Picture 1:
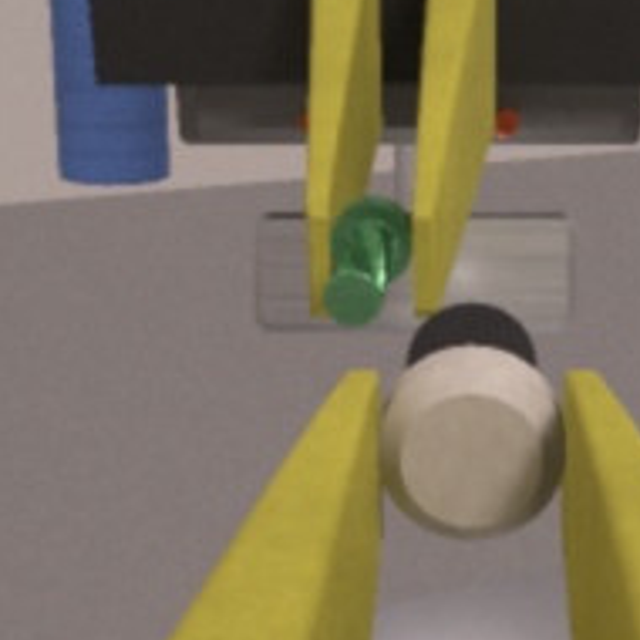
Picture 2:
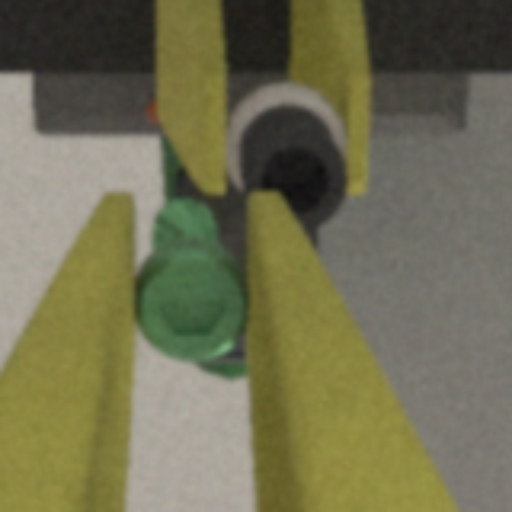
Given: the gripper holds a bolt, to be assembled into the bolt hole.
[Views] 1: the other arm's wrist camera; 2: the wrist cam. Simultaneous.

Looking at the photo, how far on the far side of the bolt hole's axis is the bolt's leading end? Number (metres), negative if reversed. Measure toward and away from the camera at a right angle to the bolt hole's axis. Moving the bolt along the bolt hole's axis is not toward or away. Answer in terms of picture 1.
0.0016
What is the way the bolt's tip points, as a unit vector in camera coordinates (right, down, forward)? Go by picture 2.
[0.00, -0.30, 0.95]
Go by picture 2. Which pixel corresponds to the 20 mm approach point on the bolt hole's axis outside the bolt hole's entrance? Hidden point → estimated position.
[307, 224]
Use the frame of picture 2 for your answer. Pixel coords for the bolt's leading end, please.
[183, 227]
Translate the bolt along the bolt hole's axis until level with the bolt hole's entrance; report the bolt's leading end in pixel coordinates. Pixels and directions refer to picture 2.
[184, 180]
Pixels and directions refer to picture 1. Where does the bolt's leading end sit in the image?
[352, 300]
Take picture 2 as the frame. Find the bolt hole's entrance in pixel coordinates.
[294, 181]
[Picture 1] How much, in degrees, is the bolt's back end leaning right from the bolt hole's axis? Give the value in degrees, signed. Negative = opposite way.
2
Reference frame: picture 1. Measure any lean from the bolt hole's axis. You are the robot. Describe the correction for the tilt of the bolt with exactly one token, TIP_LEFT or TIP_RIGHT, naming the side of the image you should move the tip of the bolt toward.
TIP_RIGHT
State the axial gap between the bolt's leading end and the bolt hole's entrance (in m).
0.0218 m
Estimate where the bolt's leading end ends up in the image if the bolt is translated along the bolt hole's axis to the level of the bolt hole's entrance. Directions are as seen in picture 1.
[336, 366]
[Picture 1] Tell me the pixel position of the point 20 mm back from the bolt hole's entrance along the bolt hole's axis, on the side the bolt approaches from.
[471, 303]
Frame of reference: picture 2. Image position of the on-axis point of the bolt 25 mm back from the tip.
[191, 303]
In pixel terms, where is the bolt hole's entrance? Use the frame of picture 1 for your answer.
[471, 365]
